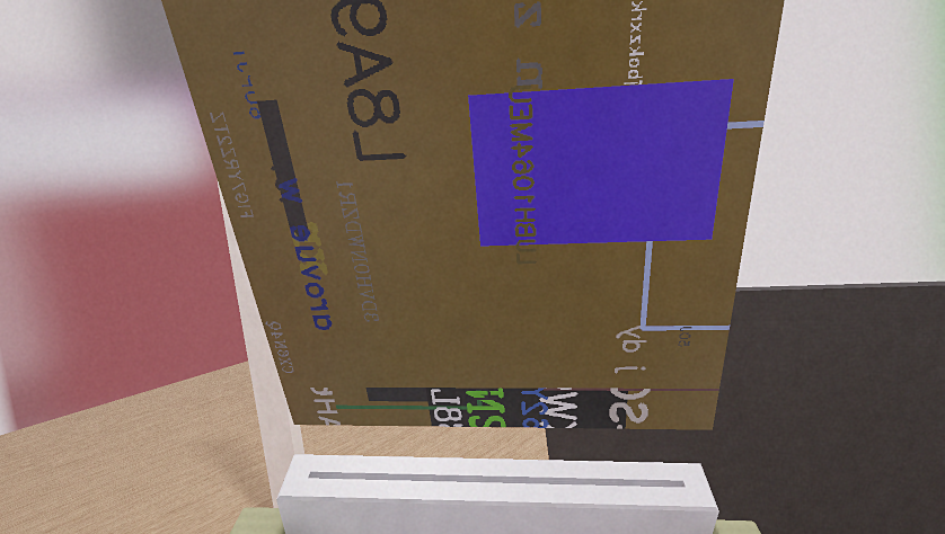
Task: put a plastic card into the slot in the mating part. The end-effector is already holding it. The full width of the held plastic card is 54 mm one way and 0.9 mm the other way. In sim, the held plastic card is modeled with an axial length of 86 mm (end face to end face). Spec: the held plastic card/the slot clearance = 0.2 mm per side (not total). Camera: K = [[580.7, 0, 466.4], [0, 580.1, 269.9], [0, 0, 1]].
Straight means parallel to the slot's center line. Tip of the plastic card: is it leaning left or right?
Right.
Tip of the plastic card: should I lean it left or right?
Left.
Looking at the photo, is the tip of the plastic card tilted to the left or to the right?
To the right.
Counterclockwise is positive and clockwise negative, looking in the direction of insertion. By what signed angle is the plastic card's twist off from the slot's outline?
-3°
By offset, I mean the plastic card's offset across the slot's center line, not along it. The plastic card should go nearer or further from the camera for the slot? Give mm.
Further, 2.5 mm.
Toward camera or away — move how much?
2.5 mm away from the camera.
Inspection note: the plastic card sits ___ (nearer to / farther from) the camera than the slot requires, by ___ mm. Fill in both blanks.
Nearer to, 2.5 mm
